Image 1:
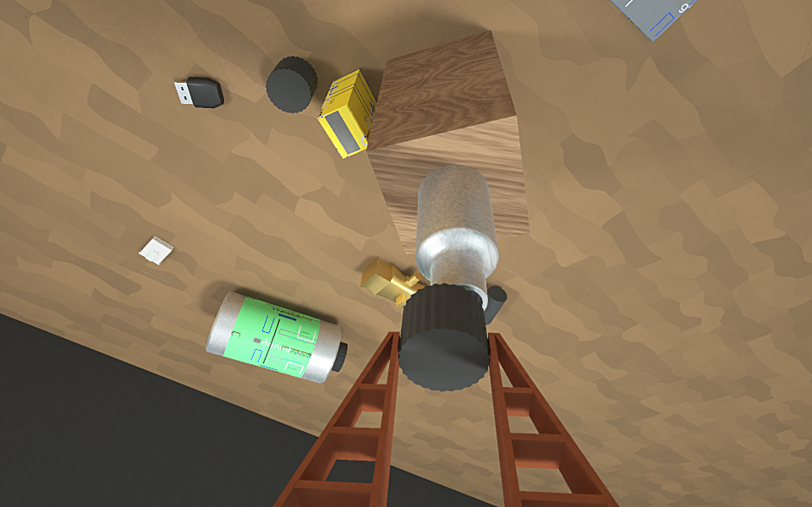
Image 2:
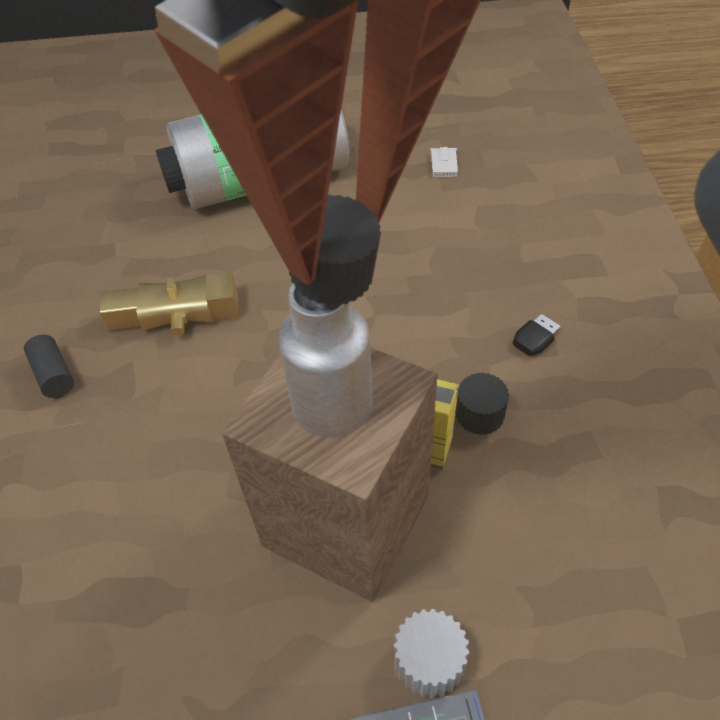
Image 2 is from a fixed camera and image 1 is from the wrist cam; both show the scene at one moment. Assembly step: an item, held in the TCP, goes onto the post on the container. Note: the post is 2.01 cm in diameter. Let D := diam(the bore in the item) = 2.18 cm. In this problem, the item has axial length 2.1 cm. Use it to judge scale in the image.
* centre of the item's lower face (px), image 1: [443, 315]
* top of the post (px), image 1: [459, 303]
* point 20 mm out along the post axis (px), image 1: [461, 352]
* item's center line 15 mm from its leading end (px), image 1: [443, 347]
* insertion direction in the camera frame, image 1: [0.07, -0.69, 0.72]
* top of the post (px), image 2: [318, 292]
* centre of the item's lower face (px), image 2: [331, 271]
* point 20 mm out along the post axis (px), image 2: [313, 248]
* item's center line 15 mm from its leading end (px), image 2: [334, 240]
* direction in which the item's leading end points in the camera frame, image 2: [-0.10, 0.52, 0.85]
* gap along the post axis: 6.1 mm
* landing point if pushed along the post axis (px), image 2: [332, 284]
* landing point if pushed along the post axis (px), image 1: [442, 301]
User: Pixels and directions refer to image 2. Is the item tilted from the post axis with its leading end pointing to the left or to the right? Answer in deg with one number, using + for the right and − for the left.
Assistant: -7
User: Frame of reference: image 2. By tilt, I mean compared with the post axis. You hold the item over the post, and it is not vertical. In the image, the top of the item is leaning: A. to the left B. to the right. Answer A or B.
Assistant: B
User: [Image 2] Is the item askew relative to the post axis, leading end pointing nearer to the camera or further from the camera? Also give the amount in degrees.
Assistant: 7° further
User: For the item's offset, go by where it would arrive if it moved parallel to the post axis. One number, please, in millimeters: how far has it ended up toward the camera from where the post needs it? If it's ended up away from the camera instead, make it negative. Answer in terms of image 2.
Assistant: -3.0 mm
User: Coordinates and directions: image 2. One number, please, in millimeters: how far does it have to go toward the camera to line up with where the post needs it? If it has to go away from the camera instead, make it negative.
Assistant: +3.0 mm
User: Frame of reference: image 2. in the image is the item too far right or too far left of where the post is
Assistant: too far right
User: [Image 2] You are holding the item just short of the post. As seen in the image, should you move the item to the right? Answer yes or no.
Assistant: No
